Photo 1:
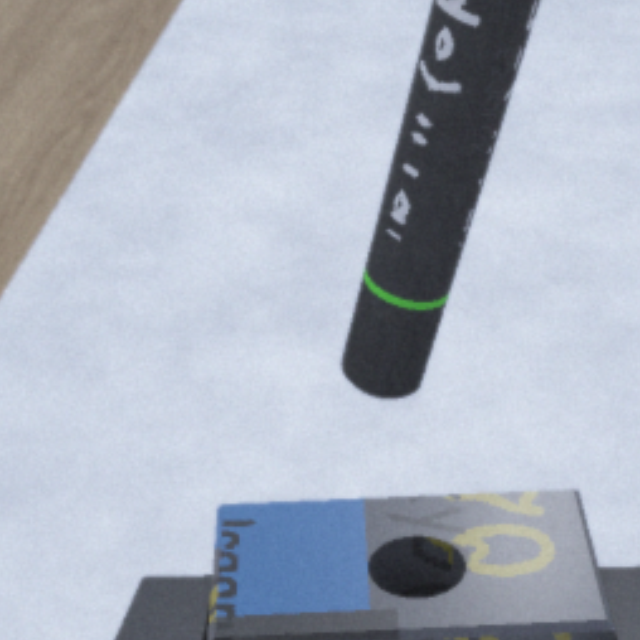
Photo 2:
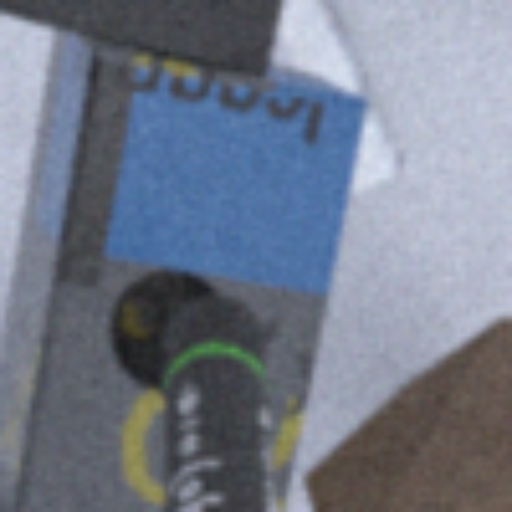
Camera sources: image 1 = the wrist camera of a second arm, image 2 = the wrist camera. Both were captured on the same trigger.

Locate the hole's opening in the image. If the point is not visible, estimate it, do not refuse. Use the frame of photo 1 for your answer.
(416, 566)

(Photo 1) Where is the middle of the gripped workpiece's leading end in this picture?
(379, 378)

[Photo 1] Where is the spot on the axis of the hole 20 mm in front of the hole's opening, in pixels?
(416, 430)

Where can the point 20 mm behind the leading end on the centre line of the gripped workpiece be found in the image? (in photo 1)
(424, 219)

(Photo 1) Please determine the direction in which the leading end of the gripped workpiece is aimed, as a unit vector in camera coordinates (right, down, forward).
[-0.24, 0.67, 0.71]

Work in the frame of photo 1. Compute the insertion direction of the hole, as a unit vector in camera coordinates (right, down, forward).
[0.01, 0.75, 0.66]

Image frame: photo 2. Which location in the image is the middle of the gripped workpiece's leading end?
(213, 338)

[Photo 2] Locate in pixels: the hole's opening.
(169, 330)

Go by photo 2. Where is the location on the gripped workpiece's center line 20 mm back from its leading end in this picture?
(217, 432)

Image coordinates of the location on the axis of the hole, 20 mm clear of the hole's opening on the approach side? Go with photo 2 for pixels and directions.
(201, 368)

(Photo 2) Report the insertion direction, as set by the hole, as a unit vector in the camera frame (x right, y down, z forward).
[-0.16, -0.34, 0.93]

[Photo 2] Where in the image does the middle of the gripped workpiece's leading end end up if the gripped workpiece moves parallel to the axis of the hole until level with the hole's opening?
(168, 289)

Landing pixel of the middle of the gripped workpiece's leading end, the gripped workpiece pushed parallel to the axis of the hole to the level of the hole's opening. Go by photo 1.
(384, 572)

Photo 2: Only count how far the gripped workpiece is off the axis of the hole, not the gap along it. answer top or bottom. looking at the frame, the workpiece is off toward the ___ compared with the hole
top

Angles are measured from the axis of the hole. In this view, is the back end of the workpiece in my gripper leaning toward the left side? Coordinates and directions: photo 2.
Yes

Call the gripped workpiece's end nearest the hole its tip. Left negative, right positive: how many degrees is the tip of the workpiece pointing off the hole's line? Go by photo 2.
8.2°

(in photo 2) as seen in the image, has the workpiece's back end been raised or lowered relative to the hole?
it's been lowered.

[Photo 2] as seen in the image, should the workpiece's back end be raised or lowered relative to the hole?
it should be raised.

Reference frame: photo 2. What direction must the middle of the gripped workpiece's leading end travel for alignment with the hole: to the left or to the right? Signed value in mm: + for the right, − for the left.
0.0
